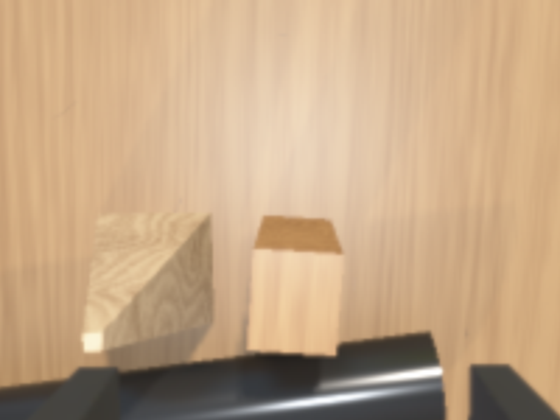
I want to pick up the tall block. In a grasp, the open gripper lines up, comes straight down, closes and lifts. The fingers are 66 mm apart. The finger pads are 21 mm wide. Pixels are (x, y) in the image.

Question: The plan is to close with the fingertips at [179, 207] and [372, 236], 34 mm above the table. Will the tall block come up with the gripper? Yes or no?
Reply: Yes
